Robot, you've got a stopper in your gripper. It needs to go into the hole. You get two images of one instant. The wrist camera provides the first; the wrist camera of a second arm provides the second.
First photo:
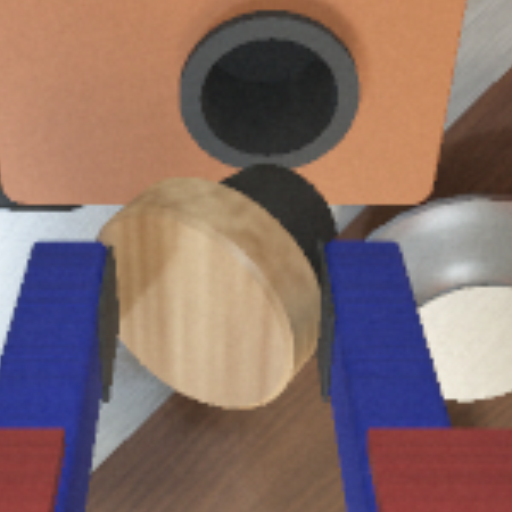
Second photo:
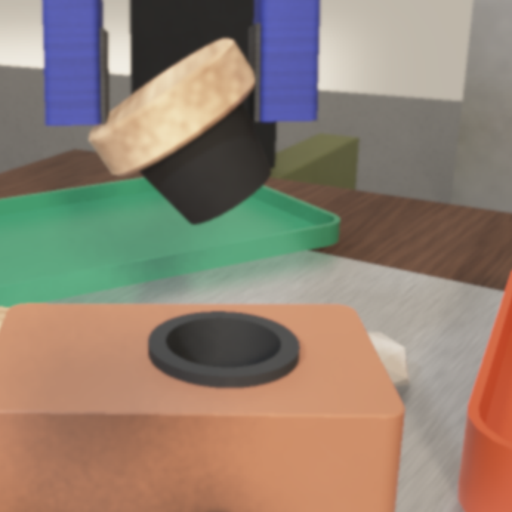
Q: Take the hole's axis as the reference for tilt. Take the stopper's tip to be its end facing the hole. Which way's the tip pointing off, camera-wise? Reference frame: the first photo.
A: Away from the camera.
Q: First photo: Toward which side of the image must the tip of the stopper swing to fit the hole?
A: Left
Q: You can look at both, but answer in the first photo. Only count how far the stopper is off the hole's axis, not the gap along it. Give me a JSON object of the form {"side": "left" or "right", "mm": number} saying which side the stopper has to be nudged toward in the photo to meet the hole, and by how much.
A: {"side": "left", "mm": 1}
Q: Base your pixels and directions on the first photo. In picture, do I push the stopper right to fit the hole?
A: No
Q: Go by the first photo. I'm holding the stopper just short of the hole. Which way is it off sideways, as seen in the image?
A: Right.
